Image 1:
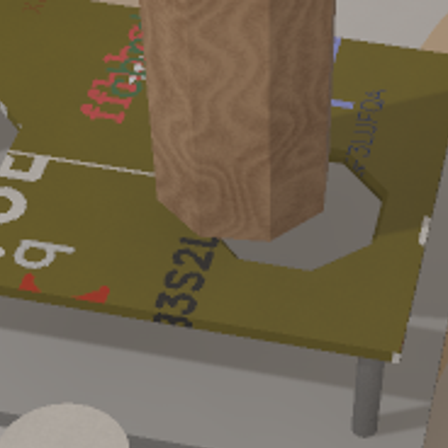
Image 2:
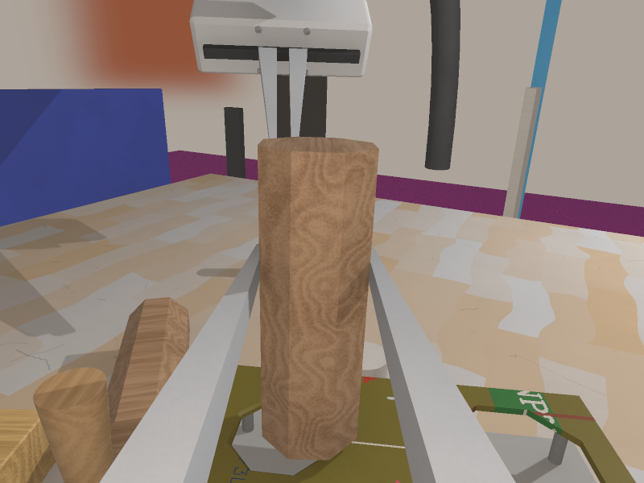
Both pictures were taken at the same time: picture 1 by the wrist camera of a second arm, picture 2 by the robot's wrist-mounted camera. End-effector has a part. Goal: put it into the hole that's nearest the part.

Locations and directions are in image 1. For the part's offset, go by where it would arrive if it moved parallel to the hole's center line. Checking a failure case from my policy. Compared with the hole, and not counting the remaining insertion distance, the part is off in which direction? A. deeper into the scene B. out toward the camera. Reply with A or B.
A
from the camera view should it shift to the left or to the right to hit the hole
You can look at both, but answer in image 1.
to the right
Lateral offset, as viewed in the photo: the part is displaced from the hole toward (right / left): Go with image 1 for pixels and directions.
Left
